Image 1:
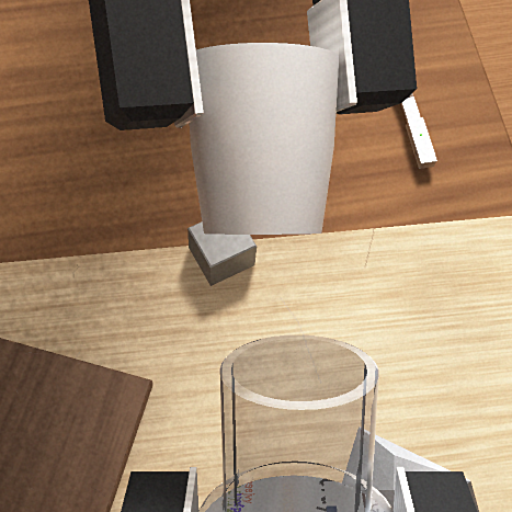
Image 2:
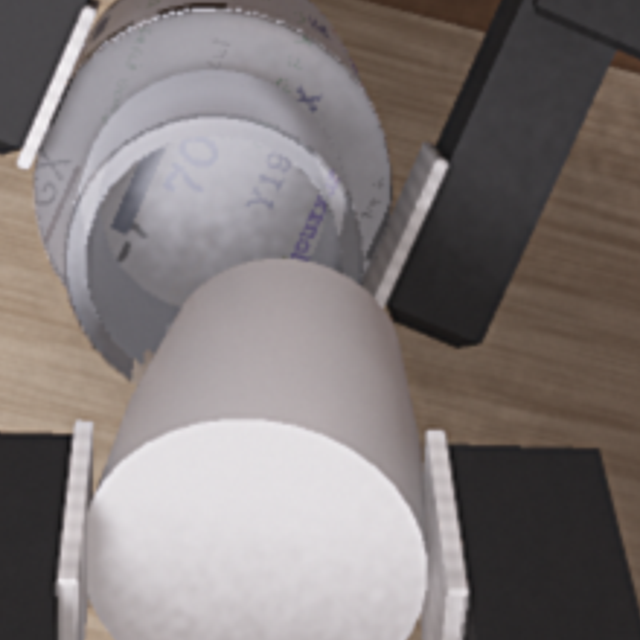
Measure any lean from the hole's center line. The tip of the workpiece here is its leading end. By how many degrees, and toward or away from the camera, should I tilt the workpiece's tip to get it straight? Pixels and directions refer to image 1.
17 degrees, away from the camera.

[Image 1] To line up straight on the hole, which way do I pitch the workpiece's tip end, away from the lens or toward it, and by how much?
Away from the lens, 17°

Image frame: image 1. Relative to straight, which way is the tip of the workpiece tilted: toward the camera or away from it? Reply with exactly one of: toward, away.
toward

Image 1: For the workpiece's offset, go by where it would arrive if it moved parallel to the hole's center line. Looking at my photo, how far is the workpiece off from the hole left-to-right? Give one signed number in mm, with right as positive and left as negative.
-6.9 mm

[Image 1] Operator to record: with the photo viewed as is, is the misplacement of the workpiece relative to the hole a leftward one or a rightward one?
Leftward
